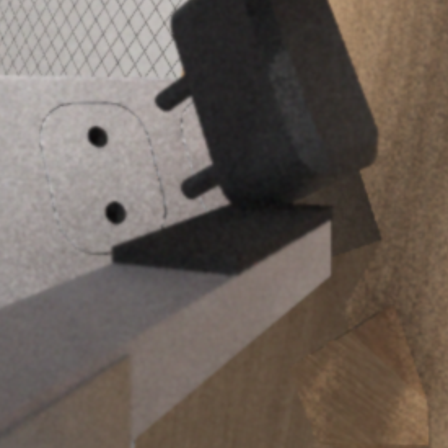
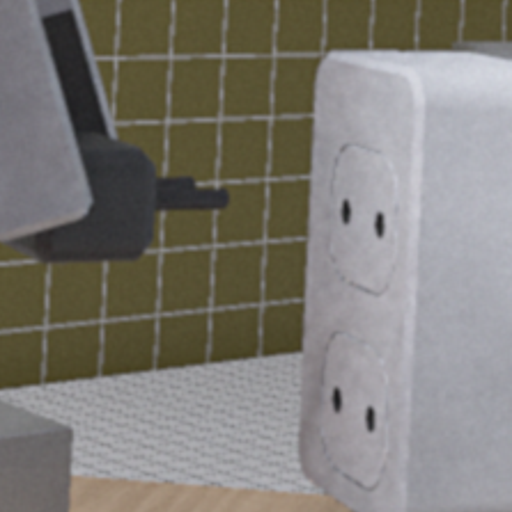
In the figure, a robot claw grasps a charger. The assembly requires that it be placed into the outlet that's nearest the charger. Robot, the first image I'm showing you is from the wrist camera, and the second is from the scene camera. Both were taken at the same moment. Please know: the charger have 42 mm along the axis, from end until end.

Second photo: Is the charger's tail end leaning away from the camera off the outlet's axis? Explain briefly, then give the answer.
If it were straight, the charger would be seen about 71° from end-on
It's seen about 69° from end-on
Its tail end leans 71 - 69 = 2° toward the camera, so its tip points away from the camera
So: no
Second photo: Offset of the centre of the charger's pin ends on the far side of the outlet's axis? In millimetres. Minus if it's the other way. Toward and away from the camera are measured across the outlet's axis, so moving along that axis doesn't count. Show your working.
The second photo: tip at [209, 192], outlet at [362, 218]
The first photo: tip at [175, 146], outlet at [106, 174]
Let g be the gap along the axis, d the offset away from the second photo's camera, and s the offset downward in the second photo
s ≈ -5.9 mm
In the second photo it looks 31.5 mm out along the axis: 0.93 g + 0.38 d = 31.5
In the first photo it looks 2.0 mm across the axis (down is positive): 0.98 d + 0.21 s = 2.0
Solving: g = 32.5 mm, d = 3.3 mm
So: 3.3
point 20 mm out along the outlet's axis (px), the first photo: [155, 146]
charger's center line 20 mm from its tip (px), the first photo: [237, 105]
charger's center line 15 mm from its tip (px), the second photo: [140, 194]
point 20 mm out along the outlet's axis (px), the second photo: [273, 220]
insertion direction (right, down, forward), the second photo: [0.89, 0.05, 0.45]
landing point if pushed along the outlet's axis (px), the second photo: [356, 190]
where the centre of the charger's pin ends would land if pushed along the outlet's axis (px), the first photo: [90, 193]
